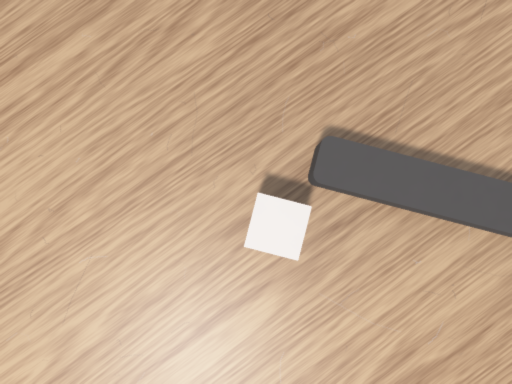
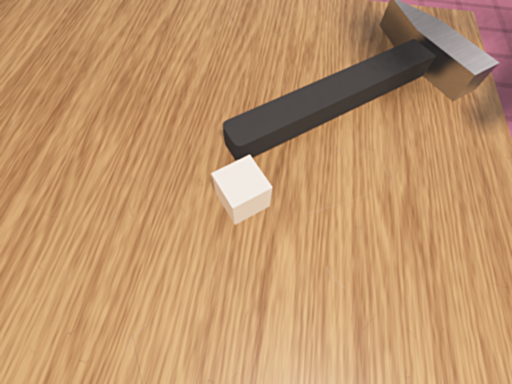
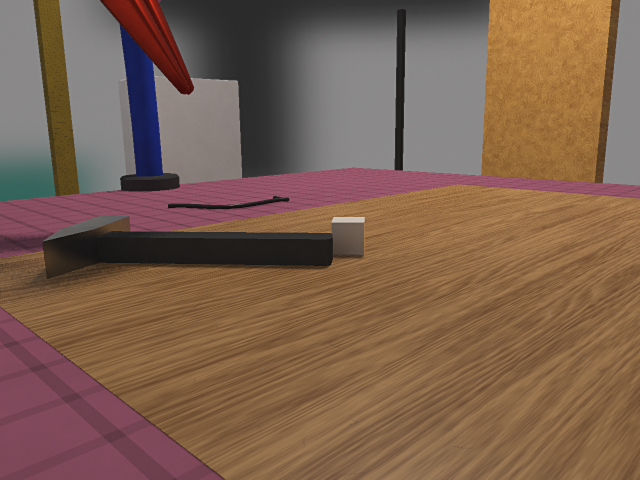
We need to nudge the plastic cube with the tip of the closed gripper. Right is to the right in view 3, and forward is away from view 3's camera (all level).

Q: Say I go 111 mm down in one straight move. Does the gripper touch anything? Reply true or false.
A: false
